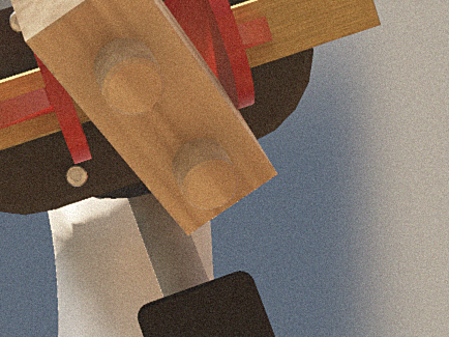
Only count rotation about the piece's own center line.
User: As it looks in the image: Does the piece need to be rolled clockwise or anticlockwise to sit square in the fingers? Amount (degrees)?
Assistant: 18° clockwise
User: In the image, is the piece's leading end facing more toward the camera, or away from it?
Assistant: toward
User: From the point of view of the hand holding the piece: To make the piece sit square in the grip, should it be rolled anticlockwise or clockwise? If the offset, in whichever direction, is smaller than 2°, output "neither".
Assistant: anticlockwise
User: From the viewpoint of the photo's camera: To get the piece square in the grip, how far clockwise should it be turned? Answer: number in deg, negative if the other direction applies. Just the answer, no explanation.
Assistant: 18
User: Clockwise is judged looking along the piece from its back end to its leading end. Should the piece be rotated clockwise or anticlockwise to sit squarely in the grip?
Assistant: anticlockwise
